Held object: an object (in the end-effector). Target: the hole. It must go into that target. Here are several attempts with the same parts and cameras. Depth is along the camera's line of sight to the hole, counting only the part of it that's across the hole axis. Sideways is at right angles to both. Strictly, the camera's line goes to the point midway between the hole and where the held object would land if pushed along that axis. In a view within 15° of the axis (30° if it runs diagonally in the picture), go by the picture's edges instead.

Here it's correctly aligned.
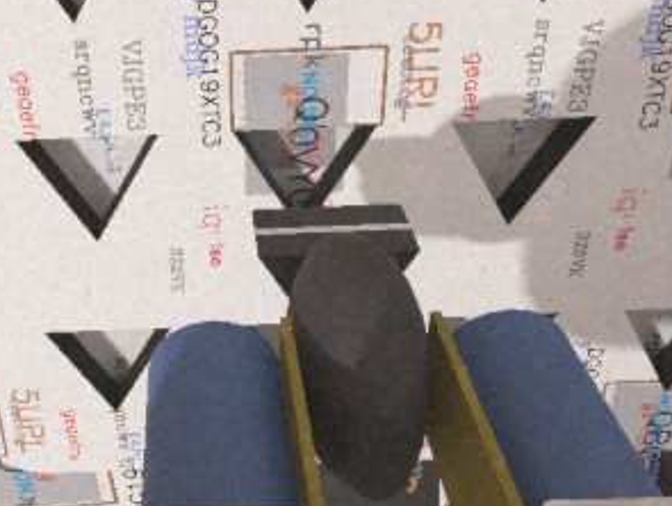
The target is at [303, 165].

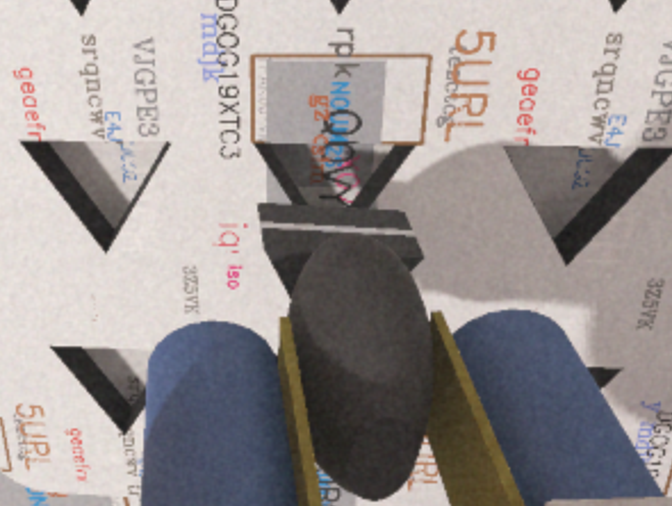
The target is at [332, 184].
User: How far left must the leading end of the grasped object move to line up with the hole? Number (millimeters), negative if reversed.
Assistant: -2
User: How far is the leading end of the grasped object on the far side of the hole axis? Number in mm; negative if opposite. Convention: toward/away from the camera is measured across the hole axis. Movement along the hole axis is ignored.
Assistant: 4
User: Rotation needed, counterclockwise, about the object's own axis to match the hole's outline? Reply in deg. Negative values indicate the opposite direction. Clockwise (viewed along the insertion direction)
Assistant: 6
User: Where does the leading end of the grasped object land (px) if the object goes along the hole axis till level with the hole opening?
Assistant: [322, 209]
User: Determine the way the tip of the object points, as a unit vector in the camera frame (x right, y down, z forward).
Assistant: [-0.01, -0.46, 0.89]
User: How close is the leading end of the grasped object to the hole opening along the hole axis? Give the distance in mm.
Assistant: 8 mm

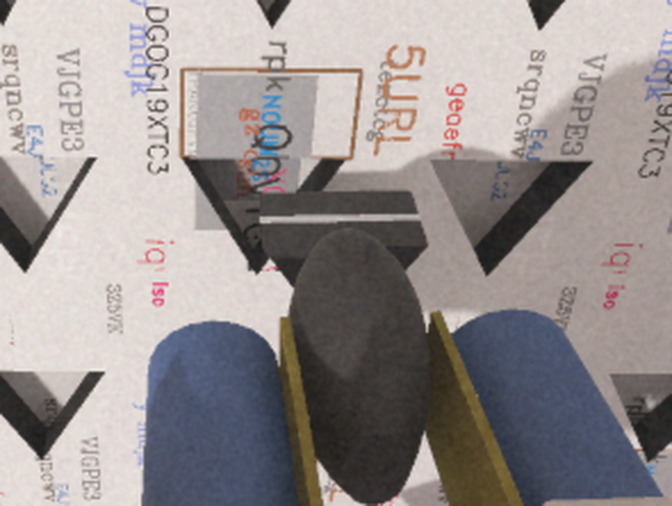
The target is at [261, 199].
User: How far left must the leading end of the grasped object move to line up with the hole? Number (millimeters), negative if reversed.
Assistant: 8
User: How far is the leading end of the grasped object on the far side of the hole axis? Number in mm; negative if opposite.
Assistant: 3
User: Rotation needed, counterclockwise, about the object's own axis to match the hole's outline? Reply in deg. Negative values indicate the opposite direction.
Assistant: -3
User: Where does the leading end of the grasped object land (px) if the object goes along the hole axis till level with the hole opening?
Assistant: [326, 203]
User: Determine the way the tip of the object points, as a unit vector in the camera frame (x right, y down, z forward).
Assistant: [0.03, -0.56, 0.83]
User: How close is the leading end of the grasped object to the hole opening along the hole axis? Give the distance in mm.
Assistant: 5 mm

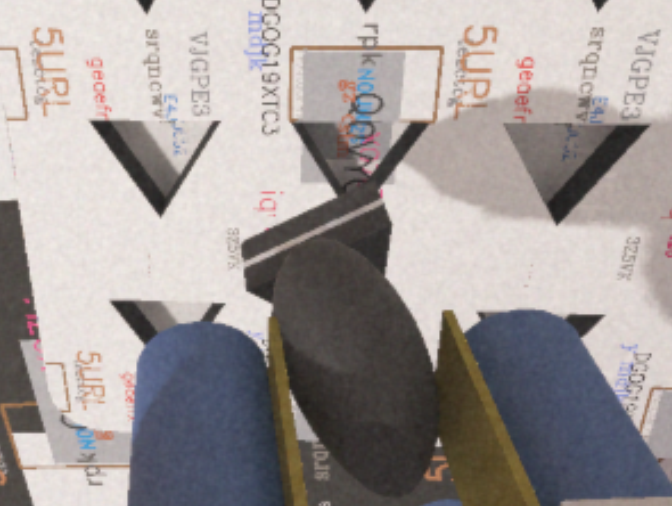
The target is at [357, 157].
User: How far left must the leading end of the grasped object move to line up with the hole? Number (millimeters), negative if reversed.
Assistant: -6
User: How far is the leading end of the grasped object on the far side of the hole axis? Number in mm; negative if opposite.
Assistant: -4
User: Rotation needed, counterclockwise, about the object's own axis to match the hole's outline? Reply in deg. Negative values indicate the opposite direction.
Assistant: -27
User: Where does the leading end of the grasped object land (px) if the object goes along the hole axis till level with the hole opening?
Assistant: [317, 140]
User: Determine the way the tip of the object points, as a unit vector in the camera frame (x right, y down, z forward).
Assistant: [-0.01, -0.46, 0.89]
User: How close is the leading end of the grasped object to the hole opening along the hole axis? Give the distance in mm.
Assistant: 27 mm

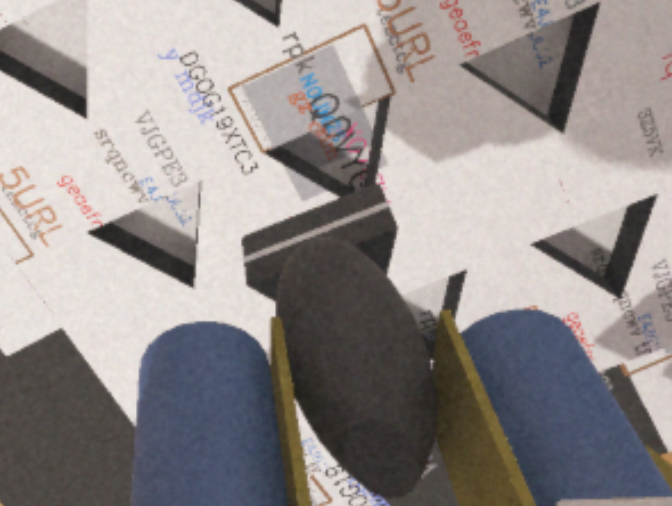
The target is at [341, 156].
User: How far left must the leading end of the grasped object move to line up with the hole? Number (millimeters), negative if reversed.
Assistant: -6
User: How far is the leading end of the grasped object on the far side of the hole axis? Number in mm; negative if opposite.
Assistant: -4
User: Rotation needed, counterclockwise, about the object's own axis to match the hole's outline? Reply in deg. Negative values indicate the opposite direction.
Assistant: 2
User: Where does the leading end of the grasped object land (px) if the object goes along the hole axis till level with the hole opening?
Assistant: [299, 147]
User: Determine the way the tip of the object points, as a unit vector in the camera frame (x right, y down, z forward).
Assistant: [-0.01, -0.46, 0.89]
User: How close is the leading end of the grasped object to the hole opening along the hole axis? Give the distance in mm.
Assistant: 26 mm

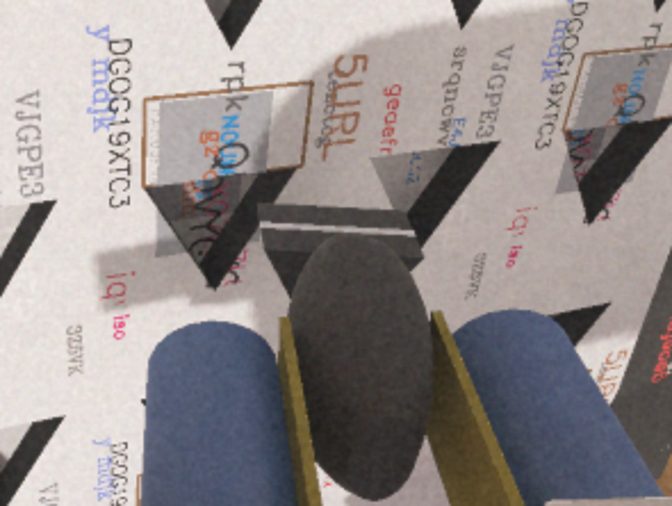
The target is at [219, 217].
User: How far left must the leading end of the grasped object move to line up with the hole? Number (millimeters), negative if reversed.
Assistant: 9
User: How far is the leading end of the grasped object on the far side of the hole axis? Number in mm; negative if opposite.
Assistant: 7
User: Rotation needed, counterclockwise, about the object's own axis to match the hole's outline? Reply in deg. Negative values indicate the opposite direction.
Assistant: 2
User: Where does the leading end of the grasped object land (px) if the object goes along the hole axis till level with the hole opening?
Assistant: [298, 208]
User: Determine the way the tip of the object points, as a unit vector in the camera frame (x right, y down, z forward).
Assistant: [-0.01, -0.46, 0.89]
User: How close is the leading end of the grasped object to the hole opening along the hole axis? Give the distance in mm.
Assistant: 8 mm

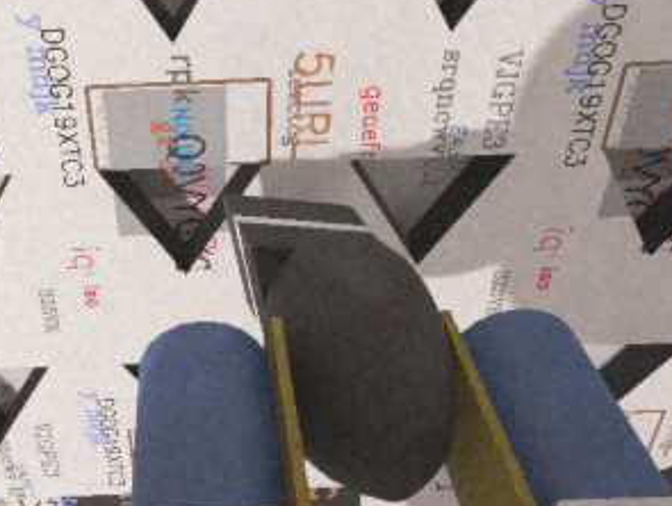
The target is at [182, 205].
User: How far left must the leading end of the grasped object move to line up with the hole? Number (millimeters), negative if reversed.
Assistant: 11
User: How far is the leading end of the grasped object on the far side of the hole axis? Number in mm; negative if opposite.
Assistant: 1
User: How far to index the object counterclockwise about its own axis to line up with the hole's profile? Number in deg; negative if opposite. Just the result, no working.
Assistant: 20
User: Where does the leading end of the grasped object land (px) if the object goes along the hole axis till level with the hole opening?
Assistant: [268, 207]
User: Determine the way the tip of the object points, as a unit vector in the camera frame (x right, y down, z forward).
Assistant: [-0.30, -0.52, 0.80]
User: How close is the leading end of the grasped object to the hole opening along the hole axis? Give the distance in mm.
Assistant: 5 mm

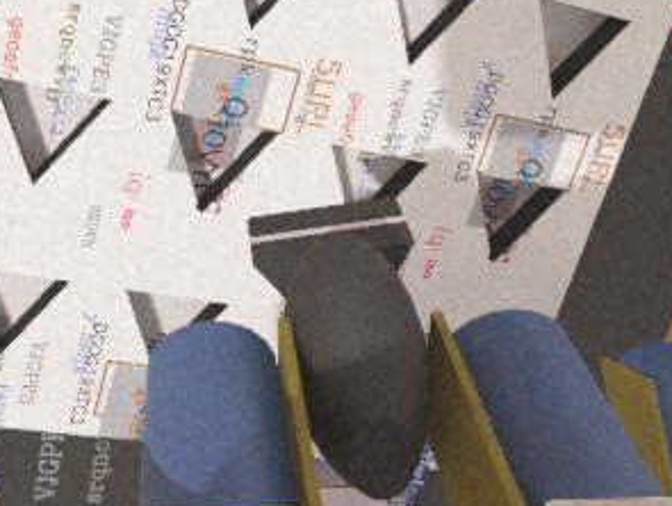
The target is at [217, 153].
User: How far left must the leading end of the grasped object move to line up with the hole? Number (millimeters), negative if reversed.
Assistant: 2
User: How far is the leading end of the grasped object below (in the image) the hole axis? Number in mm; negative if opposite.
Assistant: -5
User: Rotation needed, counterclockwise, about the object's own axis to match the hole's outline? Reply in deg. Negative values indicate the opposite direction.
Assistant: -25
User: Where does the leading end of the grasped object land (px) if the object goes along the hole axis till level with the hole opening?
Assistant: [229, 129]
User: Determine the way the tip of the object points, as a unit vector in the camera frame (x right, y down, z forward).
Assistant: [-0.01, -0.46, 0.89]
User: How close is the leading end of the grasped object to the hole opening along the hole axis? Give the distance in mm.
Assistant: 51 mm
